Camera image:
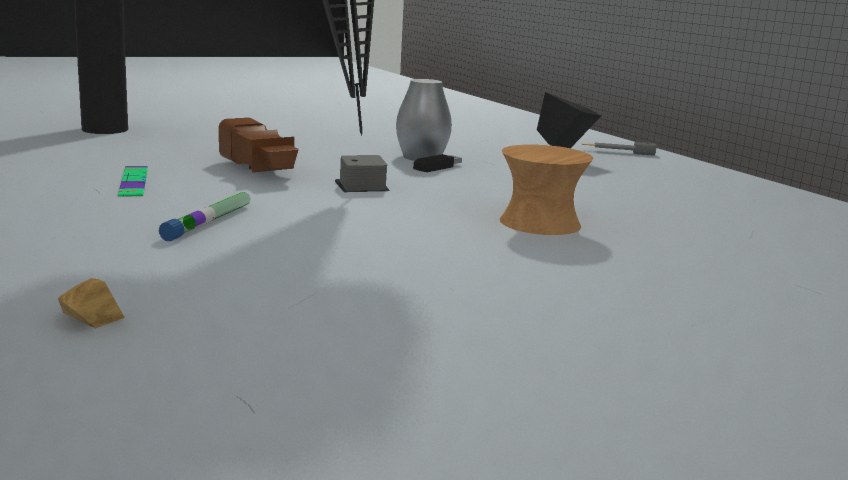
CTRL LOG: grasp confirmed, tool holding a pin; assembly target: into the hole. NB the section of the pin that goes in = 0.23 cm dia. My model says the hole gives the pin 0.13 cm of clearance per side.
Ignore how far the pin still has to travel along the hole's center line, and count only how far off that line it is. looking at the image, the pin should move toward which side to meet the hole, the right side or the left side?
the left side
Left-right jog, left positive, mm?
4.5 mm
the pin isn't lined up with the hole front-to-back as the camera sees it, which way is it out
back, away from the camera
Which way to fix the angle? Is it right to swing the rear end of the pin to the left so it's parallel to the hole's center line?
no
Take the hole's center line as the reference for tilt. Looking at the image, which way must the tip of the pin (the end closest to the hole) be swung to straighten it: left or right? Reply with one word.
left
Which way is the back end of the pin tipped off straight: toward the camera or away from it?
The back end is tipped away from the camera.
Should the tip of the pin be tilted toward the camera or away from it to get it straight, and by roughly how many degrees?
Away from the camera, 5.8°
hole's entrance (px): (354, 160)
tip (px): (361, 136)
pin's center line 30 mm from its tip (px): (357, 96)
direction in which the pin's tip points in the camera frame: [0.08, 0.95, 0.29]
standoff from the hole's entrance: 16.8 mm
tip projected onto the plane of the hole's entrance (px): (360, 157)
